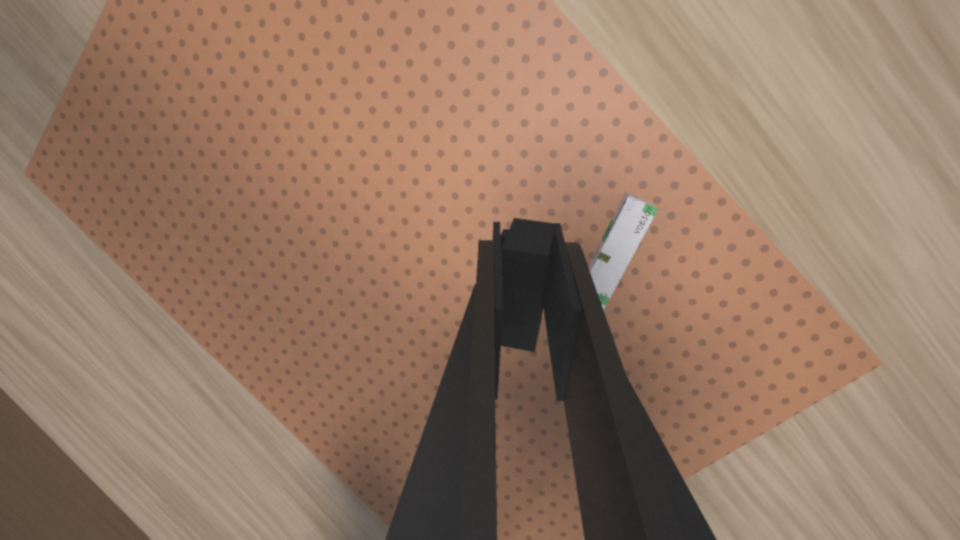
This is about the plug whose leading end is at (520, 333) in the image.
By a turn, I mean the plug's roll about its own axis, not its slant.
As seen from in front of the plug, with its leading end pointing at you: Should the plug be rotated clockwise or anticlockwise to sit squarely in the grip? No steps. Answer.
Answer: Clockwise
